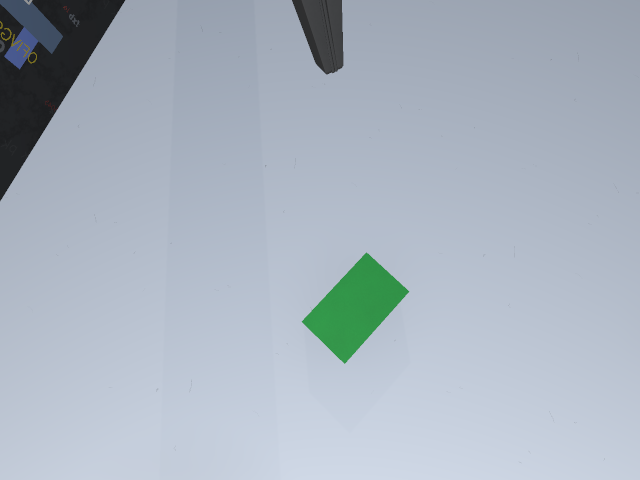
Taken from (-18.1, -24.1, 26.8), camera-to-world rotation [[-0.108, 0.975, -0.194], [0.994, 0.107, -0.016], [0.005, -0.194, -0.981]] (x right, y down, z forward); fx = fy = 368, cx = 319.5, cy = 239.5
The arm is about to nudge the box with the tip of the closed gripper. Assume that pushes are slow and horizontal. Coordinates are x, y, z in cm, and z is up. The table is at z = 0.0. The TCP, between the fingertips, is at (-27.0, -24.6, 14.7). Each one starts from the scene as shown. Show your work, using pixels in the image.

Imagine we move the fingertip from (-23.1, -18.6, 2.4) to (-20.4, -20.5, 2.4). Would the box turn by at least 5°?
Center of mass: (353, 306)
Path: (407, 246) to (374, 283)
The line of the push goes through the center of mass.
That leaves almost no lever to turn it.
Answer: No.

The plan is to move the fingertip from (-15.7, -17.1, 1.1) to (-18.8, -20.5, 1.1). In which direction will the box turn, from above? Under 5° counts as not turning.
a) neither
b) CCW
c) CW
Center of mass: (353, 306)
Path: (418, 361) to (370, 308)
Looking along the push, its line passes 0.8 cm right of the center of mass.
Pushing on the right turns it counterclockwise.
Answer: b
